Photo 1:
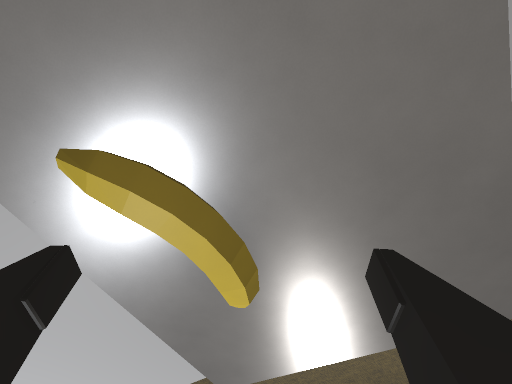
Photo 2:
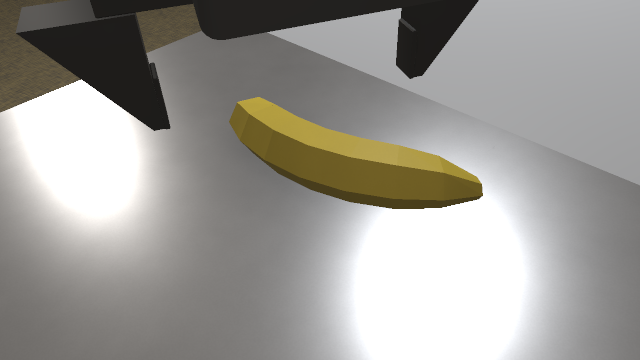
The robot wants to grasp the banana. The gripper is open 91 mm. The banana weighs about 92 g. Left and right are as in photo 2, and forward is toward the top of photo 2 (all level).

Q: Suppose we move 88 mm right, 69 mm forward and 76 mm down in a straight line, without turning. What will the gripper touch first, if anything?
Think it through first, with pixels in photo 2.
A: Path of the gripper's tip: [291, 94] to [461, 144]
Height above the table: 85 mm to 9 mm
After 100 mm, a finger hits the banana at [338, 147].
Answer: The banana
